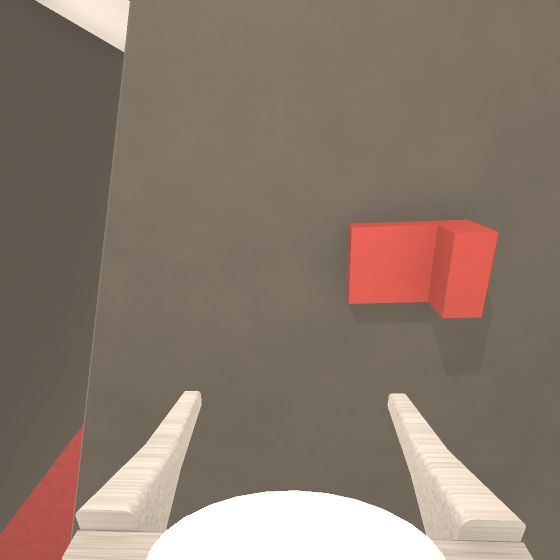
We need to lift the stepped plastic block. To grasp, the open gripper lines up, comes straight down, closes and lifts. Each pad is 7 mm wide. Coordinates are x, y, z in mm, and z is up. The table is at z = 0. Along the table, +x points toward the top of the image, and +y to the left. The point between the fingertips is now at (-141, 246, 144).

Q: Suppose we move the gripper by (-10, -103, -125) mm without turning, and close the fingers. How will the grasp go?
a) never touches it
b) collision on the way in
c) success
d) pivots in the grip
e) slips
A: c

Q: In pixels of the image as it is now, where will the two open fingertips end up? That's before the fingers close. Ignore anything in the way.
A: (392, 289) and (487, 289)

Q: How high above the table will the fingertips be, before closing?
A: 19 mm

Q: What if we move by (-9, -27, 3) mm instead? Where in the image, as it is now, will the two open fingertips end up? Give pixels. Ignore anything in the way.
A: (279, 424) and (467, 427)

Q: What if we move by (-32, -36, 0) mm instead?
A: (301, 466) and (474, 469)

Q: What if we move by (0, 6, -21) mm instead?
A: (200, 361) and (359, 362)

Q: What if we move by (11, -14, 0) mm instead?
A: (240, 373) and (435, 375)

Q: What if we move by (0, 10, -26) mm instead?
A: (194, 354) and (348, 355)

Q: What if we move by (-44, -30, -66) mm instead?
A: (288, 379) and (401, 381)

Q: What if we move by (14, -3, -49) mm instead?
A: (231, 301) and (370, 301)
